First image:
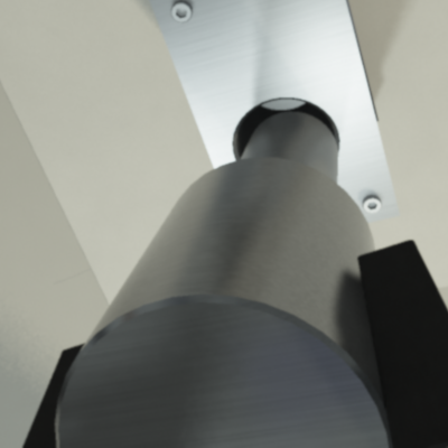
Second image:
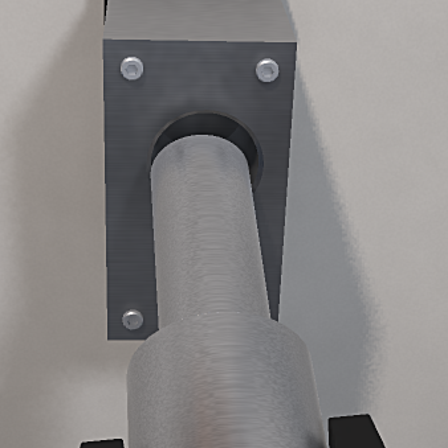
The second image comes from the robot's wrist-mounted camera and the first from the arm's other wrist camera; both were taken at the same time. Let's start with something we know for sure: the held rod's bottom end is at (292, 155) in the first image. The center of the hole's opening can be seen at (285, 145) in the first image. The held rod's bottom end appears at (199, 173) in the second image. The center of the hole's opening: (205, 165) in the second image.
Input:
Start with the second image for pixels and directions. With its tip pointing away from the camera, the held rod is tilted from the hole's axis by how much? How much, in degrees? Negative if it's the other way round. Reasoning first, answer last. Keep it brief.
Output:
If it were straight, the held rod would be seen about 24° from end-on
It's seen about 40° from end-on
Its tail end leans 40 - 24 = 16° further from the camera, so its tip points nearer to the camera
Answer: -16
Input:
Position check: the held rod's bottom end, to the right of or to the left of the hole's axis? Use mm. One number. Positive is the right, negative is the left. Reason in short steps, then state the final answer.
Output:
Tip at (199, 173), hole at (205, 165)
Gap along the axis ≈ 4.7 mm
Pushed straight in, it lands at (198, 164)
Its miss has a component of 6.1 px to the left
Scale that way ≈ 4.97 px/mm
Offset = 6.1 / 4.97 = 1.2 mm
Answer: -1.2
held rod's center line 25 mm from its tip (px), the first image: (282, 195)
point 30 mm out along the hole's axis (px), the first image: (291, 230)
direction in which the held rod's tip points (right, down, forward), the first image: [0.15, -0.23, 0.96]
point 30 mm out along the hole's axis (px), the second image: (212, 231)
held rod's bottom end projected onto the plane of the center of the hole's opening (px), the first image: (291, 144)
